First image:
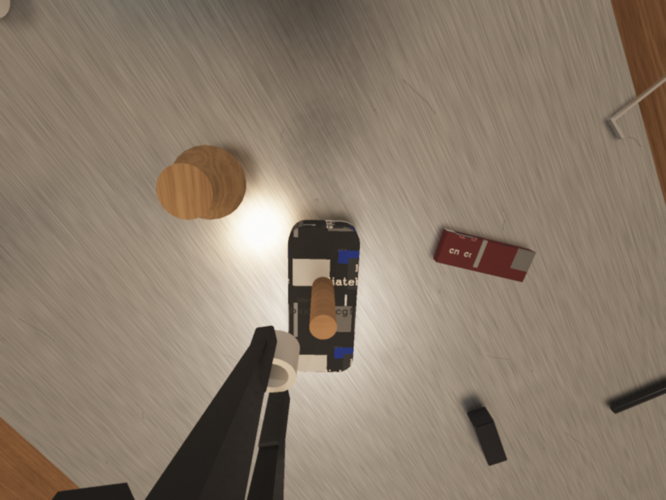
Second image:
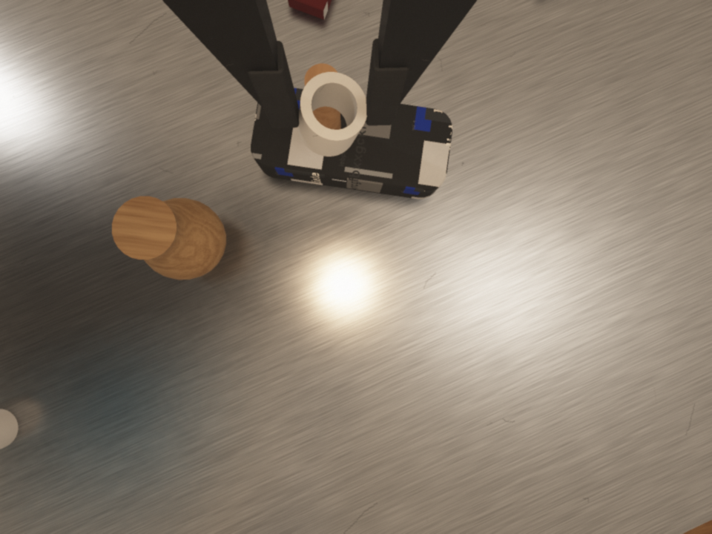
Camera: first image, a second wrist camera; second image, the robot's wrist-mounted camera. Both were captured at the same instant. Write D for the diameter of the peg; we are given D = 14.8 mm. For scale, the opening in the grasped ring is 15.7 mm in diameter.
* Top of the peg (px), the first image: (323, 327)
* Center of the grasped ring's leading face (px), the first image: (277, 346)
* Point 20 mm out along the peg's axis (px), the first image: (323, 349)
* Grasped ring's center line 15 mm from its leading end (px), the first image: (272, 369)
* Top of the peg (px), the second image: (322, 80)
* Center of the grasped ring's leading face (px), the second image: (327, 126)
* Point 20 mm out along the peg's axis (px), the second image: (318, 49)
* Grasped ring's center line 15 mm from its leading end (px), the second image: (332, 110)
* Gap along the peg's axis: 9.6 mm
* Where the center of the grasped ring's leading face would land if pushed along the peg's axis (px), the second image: (328, 137)
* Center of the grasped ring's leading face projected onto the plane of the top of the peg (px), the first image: (279, 336)
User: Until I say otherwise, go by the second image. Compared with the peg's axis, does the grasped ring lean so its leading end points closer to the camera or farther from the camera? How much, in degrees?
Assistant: Farther, 4 deg
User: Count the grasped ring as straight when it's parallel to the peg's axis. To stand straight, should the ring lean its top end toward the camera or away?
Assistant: away
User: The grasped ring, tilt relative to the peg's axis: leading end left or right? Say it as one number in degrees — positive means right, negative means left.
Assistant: -10
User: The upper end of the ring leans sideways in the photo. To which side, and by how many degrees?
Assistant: Right, 10°
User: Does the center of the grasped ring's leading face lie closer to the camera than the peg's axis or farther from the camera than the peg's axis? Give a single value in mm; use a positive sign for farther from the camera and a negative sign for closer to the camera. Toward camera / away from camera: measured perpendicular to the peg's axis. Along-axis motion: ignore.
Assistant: -24.0
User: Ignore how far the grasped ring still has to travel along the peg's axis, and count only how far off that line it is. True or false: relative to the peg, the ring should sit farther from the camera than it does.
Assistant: True
